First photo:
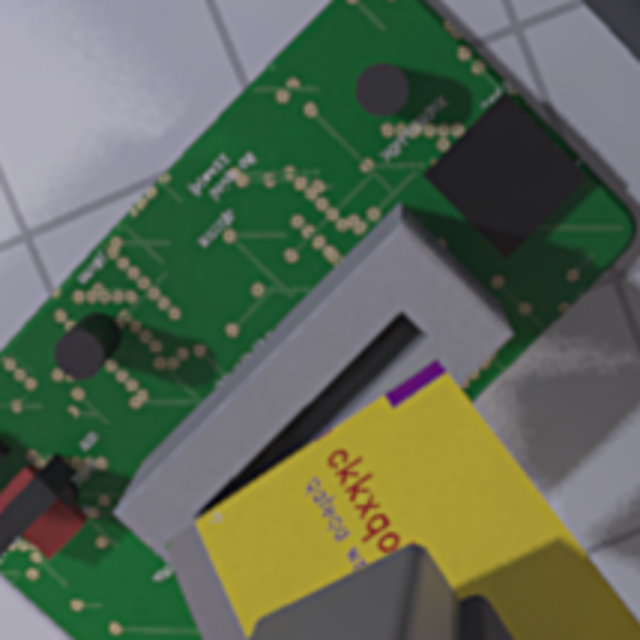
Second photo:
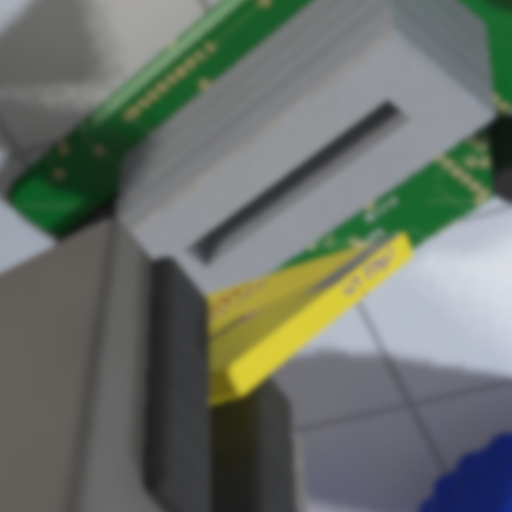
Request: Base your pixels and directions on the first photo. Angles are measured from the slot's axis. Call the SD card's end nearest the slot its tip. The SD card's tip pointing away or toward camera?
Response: toward
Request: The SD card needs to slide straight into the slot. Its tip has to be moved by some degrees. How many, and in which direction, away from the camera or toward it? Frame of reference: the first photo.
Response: 18.5 degrees, away from the camera.
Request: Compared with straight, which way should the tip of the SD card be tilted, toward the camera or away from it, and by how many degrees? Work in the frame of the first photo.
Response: Away from the camera, 18.5°
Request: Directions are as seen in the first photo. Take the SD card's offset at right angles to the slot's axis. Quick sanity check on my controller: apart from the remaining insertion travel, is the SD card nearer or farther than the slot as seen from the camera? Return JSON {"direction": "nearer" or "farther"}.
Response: {"direction": "nearer"}
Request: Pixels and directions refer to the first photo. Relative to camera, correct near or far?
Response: Far
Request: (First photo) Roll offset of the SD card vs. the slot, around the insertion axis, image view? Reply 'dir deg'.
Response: cw 14.8
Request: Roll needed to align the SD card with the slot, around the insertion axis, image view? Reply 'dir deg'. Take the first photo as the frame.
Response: ccw 14.8
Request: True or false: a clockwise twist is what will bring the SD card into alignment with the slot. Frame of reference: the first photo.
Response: False
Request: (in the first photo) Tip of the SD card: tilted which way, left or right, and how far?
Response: 28.1° to the left
